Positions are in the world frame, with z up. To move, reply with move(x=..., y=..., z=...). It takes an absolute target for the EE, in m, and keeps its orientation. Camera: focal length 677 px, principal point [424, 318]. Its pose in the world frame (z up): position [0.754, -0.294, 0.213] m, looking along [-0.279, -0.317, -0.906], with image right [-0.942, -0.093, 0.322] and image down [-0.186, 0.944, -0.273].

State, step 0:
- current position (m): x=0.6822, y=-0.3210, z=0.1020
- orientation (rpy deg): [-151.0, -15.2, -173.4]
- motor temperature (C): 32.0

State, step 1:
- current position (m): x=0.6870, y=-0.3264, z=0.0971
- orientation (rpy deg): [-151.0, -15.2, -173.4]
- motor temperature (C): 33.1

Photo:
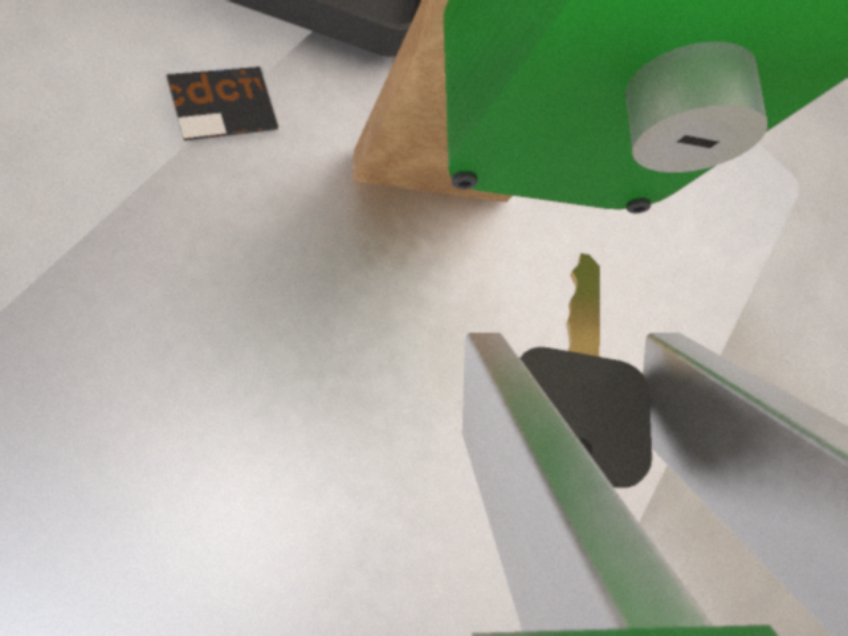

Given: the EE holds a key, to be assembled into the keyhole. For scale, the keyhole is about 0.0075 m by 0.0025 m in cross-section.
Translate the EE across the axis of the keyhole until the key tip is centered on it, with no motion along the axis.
move(x=0.6872, y=-0.3264, z=0.1358)
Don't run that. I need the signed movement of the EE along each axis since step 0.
x=0.0048, y=-0.0054, z=-0.0049
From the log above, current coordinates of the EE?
x=0.6870, y=-0.3264, z=0.0971
